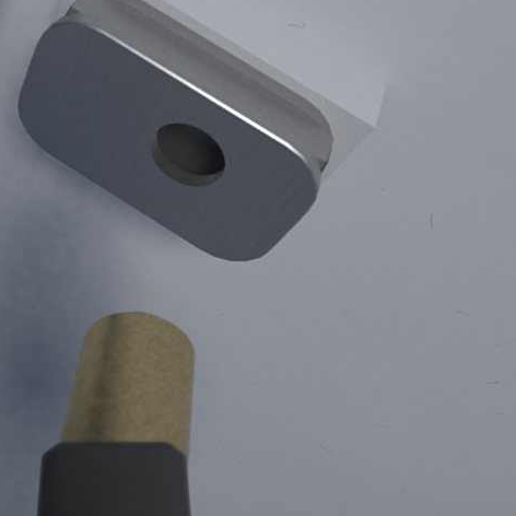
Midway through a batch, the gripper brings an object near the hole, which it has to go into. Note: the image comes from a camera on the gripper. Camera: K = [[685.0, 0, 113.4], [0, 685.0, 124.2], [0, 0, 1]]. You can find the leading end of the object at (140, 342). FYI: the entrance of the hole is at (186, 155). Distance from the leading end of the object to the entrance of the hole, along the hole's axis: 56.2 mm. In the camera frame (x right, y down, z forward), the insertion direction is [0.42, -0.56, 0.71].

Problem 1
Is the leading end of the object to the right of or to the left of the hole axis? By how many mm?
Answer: 8.7 mm right

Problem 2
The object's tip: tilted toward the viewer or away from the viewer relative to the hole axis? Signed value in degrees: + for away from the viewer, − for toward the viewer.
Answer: 11

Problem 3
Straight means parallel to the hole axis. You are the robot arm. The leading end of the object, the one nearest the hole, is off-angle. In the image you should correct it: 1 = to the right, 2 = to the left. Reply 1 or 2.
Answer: 1

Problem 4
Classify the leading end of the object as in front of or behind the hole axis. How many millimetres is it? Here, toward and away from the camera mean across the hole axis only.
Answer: 12.6 mm in front

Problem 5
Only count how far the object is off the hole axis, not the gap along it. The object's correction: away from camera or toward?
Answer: Away from the camera.

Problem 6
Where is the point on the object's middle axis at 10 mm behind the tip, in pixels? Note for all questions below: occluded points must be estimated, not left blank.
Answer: (131, 396)

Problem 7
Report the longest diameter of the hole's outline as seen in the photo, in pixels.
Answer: 80

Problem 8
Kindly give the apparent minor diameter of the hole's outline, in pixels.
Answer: 57

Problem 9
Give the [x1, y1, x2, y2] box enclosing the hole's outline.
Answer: [150, 123, 225, 186]

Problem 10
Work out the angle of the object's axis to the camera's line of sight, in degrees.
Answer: 49

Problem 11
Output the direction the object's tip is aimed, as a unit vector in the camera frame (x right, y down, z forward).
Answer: [0.15, -0.52, 0.84]

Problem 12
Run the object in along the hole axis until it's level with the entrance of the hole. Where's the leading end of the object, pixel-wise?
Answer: (241, 137)

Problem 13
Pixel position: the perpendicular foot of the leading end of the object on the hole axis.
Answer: (75, 350)

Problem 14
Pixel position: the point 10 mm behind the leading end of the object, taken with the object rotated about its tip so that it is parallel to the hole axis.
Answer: (113, 395)
